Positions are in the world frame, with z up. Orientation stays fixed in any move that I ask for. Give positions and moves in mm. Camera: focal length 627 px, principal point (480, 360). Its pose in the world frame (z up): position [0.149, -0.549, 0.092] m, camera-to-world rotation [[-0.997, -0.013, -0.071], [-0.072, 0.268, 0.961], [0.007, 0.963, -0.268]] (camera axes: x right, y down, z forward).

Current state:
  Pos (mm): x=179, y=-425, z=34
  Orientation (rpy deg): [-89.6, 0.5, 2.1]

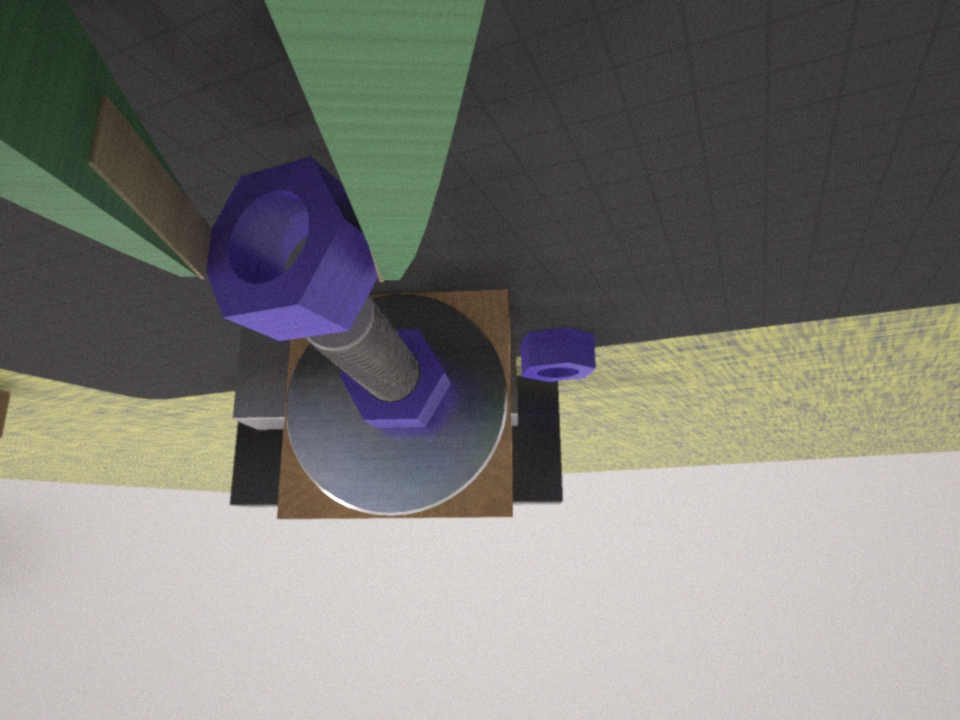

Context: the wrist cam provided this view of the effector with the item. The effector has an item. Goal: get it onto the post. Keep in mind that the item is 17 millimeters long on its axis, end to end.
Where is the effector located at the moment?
x=179, y=-425, z=34
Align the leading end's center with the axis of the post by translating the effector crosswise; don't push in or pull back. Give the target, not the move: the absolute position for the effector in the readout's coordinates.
x=181, y=-425, z=38
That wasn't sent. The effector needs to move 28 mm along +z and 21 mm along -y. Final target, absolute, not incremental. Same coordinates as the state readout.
x=179, y=-446, z=62
